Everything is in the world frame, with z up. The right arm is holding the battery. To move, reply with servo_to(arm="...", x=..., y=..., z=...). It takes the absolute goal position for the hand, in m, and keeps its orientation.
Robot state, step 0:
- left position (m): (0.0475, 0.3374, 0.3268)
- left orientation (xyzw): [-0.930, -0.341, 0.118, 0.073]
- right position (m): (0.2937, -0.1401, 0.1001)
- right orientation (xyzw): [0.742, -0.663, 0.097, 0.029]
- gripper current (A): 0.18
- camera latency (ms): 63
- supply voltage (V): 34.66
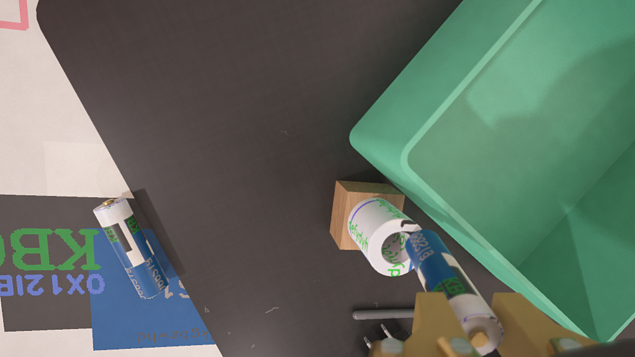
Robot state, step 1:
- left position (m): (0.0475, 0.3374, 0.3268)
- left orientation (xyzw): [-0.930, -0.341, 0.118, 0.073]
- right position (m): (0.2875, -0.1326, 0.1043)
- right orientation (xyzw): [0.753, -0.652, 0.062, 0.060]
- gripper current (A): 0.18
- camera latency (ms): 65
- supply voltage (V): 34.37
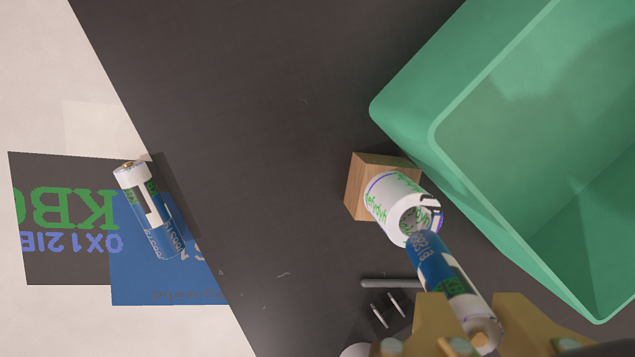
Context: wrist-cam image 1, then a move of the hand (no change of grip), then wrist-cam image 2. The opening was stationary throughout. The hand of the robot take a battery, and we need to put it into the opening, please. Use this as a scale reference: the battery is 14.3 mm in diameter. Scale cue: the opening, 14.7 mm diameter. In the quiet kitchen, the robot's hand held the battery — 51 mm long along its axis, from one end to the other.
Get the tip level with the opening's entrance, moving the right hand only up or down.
servo_to(arm="right", x=0.2875, y=-0.1326, z=0.0954)
